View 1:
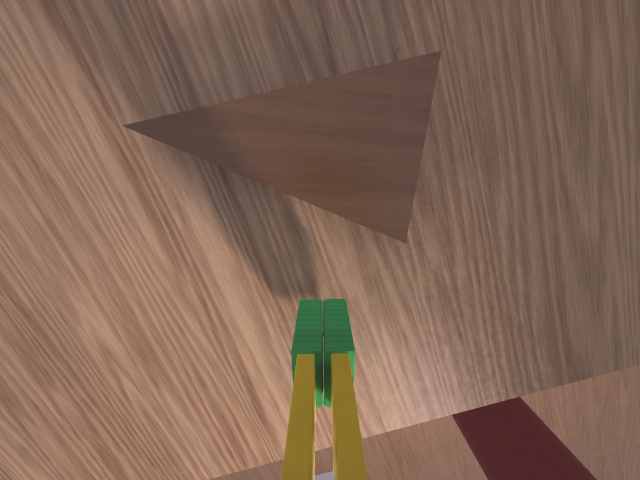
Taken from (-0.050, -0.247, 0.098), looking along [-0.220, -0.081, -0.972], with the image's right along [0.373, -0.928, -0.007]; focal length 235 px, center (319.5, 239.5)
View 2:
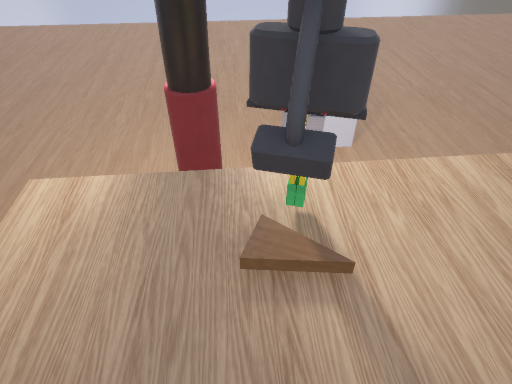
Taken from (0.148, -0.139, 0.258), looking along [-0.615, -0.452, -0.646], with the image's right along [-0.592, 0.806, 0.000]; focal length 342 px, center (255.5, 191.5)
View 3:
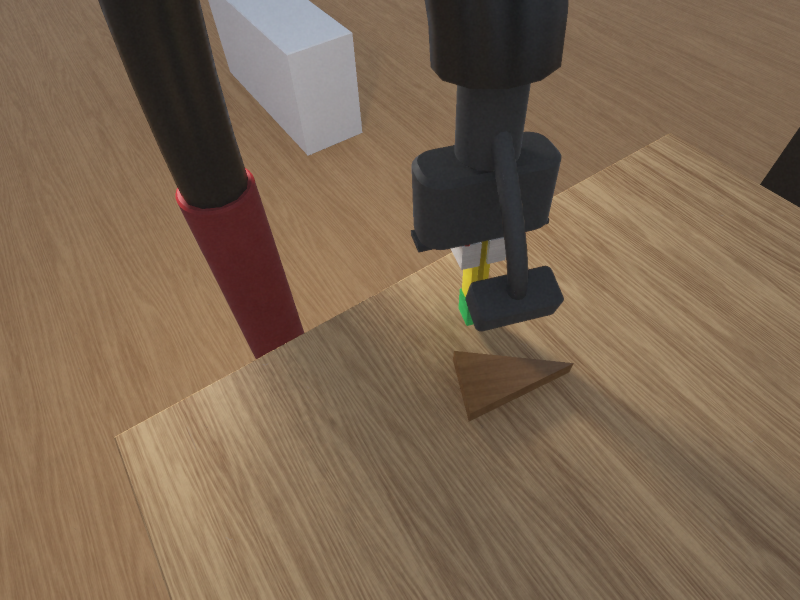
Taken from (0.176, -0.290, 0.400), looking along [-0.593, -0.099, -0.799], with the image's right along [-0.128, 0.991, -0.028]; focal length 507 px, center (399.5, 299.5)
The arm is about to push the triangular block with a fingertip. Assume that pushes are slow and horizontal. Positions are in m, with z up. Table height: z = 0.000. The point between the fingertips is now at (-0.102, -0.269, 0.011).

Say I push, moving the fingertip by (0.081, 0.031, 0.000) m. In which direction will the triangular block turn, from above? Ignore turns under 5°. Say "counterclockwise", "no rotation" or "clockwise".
counterclockwise
